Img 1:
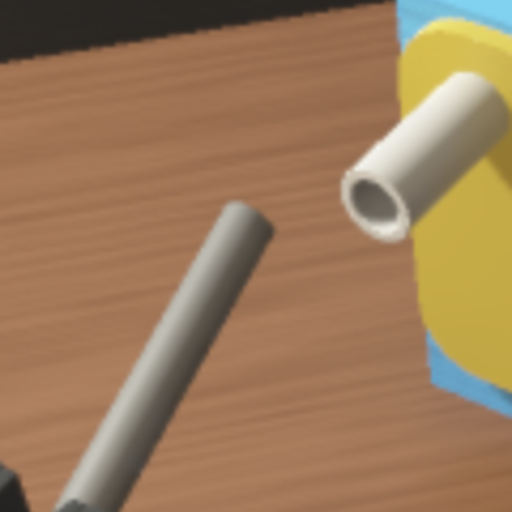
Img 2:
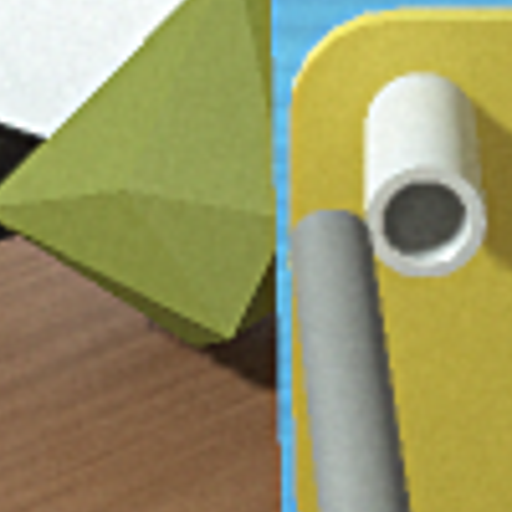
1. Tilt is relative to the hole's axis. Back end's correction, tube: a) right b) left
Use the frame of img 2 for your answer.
b
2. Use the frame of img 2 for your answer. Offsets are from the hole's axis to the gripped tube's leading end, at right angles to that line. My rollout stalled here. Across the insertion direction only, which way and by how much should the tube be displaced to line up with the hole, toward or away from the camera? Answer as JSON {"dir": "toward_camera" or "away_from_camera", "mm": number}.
{"dir": "away_from_camera", "mm": 4.9}
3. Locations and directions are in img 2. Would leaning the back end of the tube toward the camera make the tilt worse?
No
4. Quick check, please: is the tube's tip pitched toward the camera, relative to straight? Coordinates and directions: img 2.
Yes
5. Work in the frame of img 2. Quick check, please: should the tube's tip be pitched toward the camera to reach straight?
No
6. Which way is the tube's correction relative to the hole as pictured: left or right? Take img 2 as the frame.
Right
